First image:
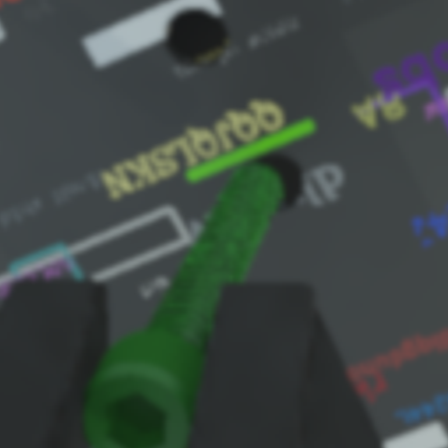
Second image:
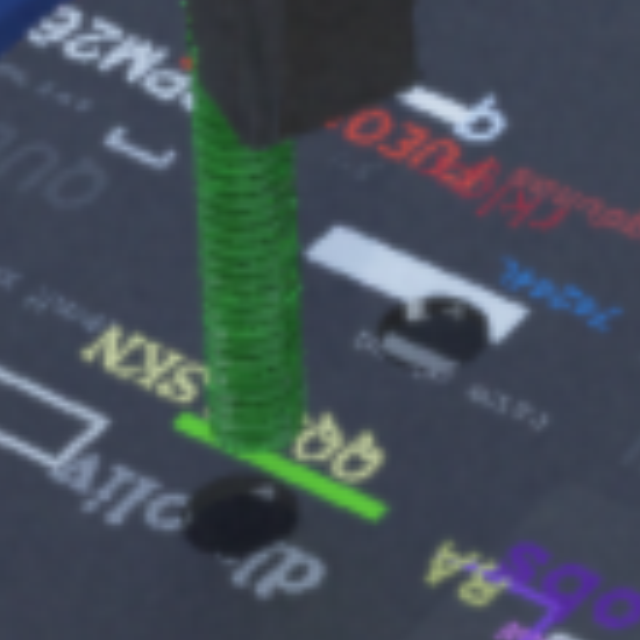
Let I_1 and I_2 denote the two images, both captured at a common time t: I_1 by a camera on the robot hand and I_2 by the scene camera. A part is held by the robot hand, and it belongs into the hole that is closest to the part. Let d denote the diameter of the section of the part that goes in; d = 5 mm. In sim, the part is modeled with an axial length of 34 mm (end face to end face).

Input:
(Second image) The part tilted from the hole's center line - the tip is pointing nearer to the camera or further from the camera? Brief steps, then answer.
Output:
Tip at (257, 427)
10 mm back along its center line: (249, 269)
If it were straight, that would be at (240, 283)
The difference has a component of 13.6 px further from the camera
At about 13.31 px/mm, that's 13.6 / 13.31 = 1.0 mm
Its rear end leans asin(1.0 / 10) = 6° that way, so its tip points nearer to the camera
Answer: nearer
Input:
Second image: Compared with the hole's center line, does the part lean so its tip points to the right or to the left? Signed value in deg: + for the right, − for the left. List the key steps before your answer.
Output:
Tip at (257, 427)
10 mm back along its center line: (249, 269)
If it were straight, that would be at (240, 283)
The difference has a component of 11.1 px to the right
At about 20.46 px/mm, that's 11.1 / 20.46 = 0.5 mm
Its rear end leans asin(0.5 / 10) = 3° that way, so its tip points to the left
Answer: -3
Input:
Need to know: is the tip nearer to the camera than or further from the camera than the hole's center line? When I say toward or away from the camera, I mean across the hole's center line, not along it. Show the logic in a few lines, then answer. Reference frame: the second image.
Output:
The second image: tip at (257, 427), hole at (239, 515)
The first image: tip at (255, 187), hole at (274, 182)
Let g be the gap along the axis, d the offset away from the second image's camera, and s the offset to the right in the second image
s ≈ 1.4 mm
In the second image it looks 4.3 mm out along the axis: 0.72 g + 0.7 d = 4.3
In the first image it looks -1.6 mm across the axis (right is positive): -0.99 d + 0.13 s = -1.6
Solving: g = 4.2 mm, d = 1.8 mm
Answer: further
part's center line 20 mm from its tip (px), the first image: (196, 304)
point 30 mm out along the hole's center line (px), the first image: (219, 402)
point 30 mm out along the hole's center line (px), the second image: (183, 67)
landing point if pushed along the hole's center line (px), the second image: (265, 487)
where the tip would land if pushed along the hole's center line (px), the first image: (261, 163)
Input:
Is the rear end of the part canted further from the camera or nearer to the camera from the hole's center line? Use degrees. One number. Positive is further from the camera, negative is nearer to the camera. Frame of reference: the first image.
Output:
-4
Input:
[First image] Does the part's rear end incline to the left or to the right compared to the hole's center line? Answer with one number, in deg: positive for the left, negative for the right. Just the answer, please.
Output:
+5
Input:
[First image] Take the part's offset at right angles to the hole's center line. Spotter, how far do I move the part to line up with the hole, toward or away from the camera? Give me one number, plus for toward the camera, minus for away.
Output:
-1.6 mm
